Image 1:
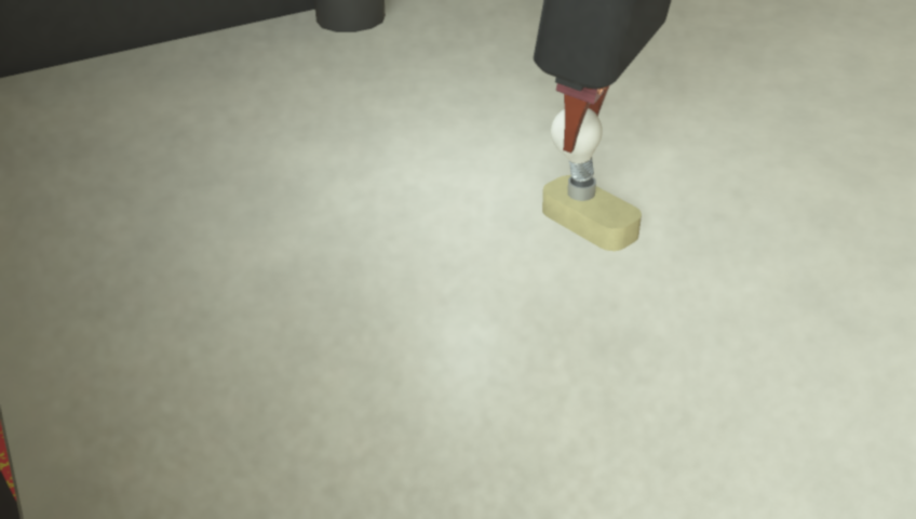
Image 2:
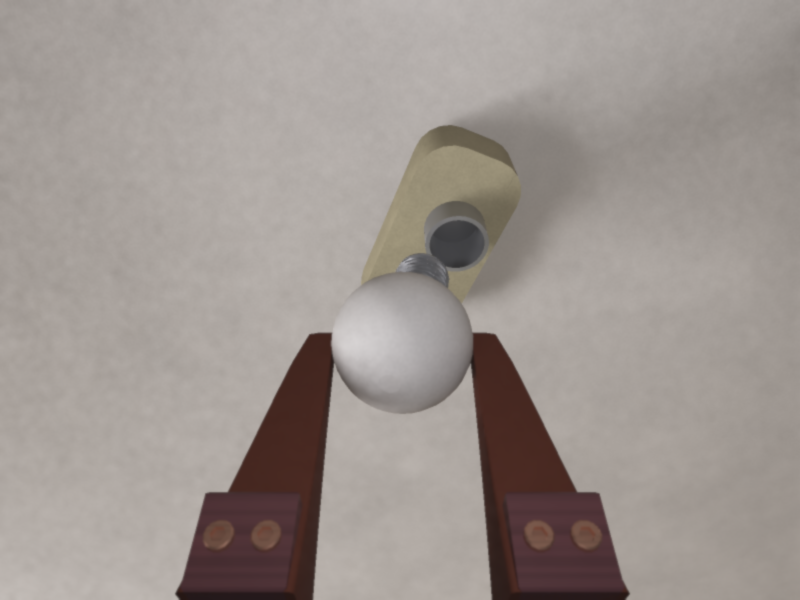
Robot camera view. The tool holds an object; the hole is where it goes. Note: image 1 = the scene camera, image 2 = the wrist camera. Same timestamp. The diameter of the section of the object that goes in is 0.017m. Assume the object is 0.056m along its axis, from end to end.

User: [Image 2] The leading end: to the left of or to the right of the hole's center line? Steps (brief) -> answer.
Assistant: Leading end at (422, 276), hole at (456, 244)
Gap along the axis ≈ 12.9 mm
Pushed straight in, it lands at (421, 255)
Its miss has a component of 36.4 px to the left
Scale that way ≈ 3.06 px/mm
Offset = 36.4 / 3.06 = 11.9 mm
Final answer: left
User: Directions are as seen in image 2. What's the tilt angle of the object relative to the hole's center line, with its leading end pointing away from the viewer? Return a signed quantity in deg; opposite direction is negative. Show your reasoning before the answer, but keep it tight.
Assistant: Leading end at (422, 276)
50 mm back along its center line: (394, 369)
If it were straight, that would be at (428, 391)
The difference has a component of 22.0 px toward the viewer
At about 3.11 px/mm, that's 22.0 / 3.11 = 7.1 mm
Its back end leans asin(7.1 / 50) = 8° that way, so its leading end points away from the viewer
Final answer: +8
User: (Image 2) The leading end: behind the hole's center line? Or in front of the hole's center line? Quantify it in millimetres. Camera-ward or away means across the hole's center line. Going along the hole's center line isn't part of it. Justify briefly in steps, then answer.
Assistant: Image 2: leading end at (422, 276), hole at (456, 244)
Image 1: leading end at (582, 174), hole at (582, 181)
Let g be the gap along the axis, d the offset away from image 2's camera, and s the offset to the right in image 2
s ≈ -11.9 mm
In image 2 it looks 8.0 mm out along the axis: 0.51 g + 0.86 d + 0.06 s = 8.0
In image 1 it looks 4.5 mm out along the axis: 0.85 g - 0.11 d + 0.52 s = 4.5
Solving: g = 12.9 mm, d = 2.5 mm
Final answer: behind, 2.5 mm
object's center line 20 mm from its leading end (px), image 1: (579, 152)
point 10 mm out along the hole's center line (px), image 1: (583, 169)
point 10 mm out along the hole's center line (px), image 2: (459, 260)
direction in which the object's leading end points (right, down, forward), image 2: [0.16, -0.47, 0.87]
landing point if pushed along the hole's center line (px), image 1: (581, 189)
